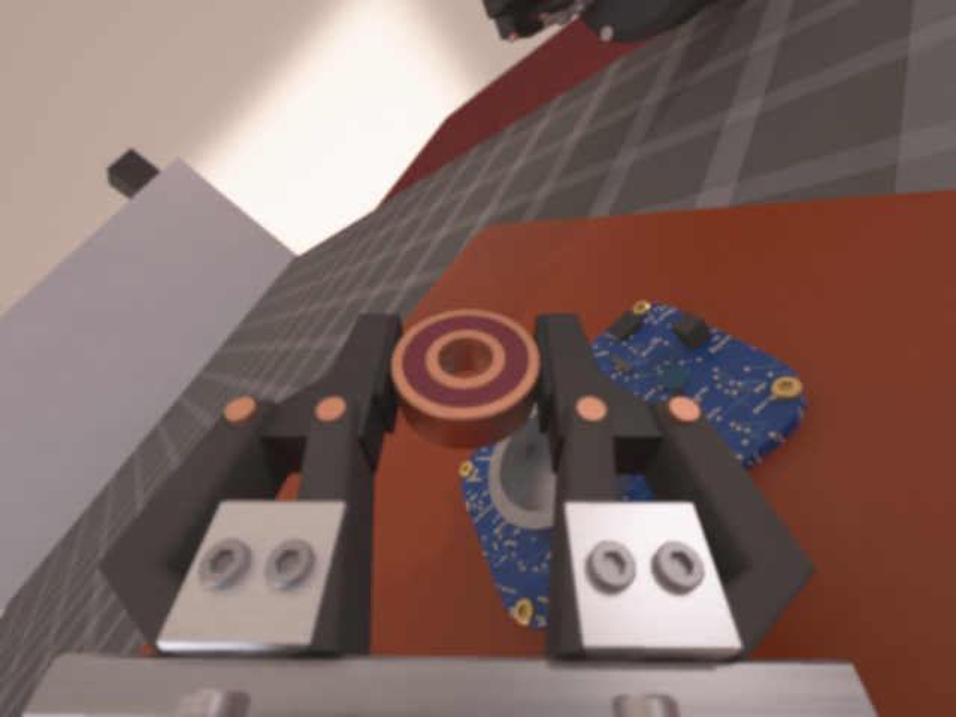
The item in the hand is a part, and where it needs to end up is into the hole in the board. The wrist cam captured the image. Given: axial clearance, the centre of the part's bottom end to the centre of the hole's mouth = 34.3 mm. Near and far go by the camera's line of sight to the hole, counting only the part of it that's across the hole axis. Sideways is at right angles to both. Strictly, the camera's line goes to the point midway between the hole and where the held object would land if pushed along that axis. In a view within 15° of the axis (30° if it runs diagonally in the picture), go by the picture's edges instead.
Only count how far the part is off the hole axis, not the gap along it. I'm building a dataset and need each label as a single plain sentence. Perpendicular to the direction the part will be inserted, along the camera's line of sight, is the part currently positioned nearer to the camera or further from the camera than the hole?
It is positioned nearer to the camera.
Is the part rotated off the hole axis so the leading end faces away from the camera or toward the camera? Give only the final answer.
away
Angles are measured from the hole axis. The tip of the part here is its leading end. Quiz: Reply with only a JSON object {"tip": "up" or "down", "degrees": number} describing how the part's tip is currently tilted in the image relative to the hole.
{"tip": "down", "degrees": 27}
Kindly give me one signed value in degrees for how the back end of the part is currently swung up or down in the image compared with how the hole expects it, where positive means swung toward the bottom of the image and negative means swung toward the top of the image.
-27°
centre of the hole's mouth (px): [544, 456]
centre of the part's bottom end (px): [467, 389]
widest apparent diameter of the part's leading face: 137 px
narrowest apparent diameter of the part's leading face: 106 px
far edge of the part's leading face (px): [437, 348]
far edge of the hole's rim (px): [514, 432]
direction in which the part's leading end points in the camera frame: [0.01, 0.68, 0.73]
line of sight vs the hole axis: 43°
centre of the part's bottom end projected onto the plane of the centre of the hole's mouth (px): [552, 459]
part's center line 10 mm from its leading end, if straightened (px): [435, 363]
